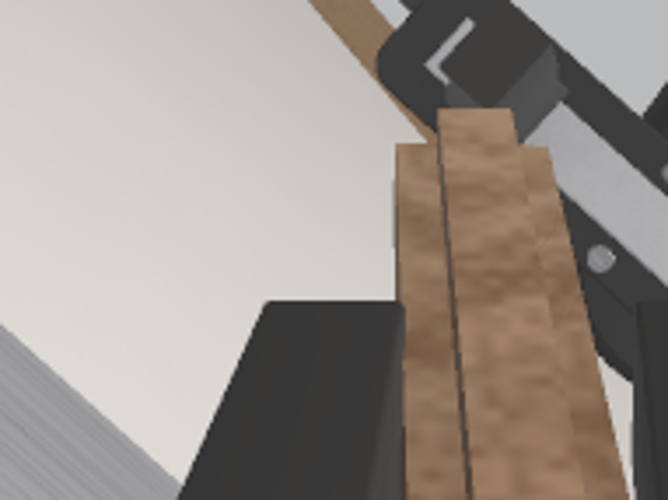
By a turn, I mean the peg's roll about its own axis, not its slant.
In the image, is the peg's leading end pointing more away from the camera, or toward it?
away
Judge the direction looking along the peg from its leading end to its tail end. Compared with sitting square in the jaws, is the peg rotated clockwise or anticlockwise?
anticlockwise
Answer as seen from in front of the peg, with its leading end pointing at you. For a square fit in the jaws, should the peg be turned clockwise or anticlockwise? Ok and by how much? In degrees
4.2 degrees clockwise
